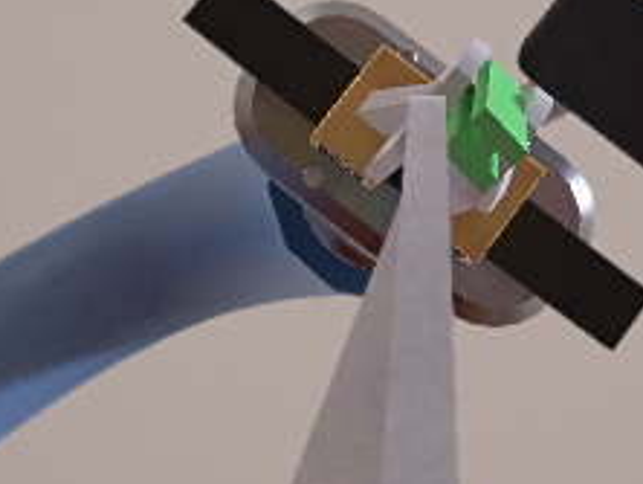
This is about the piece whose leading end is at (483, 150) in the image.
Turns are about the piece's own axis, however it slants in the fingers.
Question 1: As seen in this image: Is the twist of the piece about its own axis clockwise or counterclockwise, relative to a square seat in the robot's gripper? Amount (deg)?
clockwise, 10°
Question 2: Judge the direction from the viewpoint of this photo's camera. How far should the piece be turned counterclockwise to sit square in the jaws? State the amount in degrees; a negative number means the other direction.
10
